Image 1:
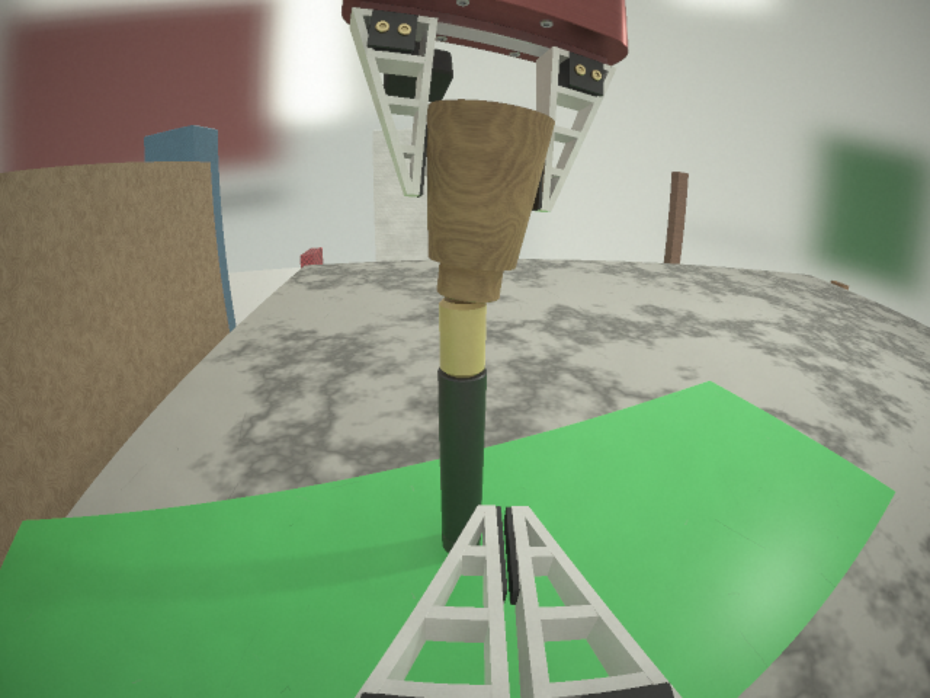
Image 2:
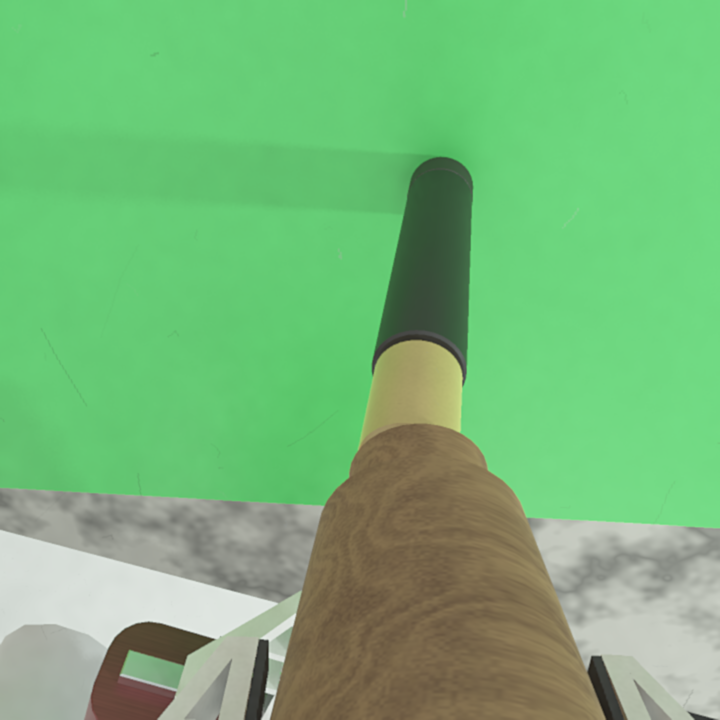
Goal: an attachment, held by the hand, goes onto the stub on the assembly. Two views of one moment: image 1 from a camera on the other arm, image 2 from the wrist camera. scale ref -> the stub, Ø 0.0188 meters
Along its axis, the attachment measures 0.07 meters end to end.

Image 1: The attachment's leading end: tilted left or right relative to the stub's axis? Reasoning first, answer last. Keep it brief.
Leading end at (467, 294)
50 mm back along its center line: (484, 166)
If it were straight, that would be at (469, 165)
The difference has a component of 15.0 px right
At about 2.7 px/mm, that's 15.0 / 2.7 = 5.6 mm
Its tail end leans asin(5.6 / 50) = 6° that way, so its leading end points left
Answer: Left
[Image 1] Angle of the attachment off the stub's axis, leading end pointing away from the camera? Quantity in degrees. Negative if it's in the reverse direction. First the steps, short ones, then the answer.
If it were straight, the attachment would be seen about 75° from end-on
It's seen about 76° from end-on
Its tail end leans 76 - 75 = 1° away from the camera, so its leading end points towards the camera
Answer: -1
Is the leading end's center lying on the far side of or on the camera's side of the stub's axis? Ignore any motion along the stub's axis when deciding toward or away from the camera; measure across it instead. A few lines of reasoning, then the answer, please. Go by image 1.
Image 1: leading end at (467, 294), stub at (462, 298)
Image 2: leading end at (418, 475), stub at (406, 469)
Let g be the gap along the axis, d the offset away from image 1's camera, and s the offset to the right in image 1
s ≈ 2.0 mm
In image 1 it looks 1.8 mm out along the axis: 0.96 g + 0.27 d = 1.8
In image 2 it looks 0.8 mm out along the axis: 0.68 g - 0.7 d + 0.21 s = 0.8
Solving: g = 1.6 mm, d = 1.0 mm
Answer: Far side
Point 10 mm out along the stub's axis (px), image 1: (462, 273)
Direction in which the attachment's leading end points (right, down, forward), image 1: [-0.12, 0.93, 0.36]
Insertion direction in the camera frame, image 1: [-0.01, 0.92, 0.39]
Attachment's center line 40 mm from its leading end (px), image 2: (431, 681)
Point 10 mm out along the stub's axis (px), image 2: (401, 509)
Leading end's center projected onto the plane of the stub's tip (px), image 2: (418, 469)
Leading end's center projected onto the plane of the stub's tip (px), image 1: (467, 297)
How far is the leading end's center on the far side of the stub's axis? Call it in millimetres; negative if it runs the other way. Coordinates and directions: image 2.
-0.3
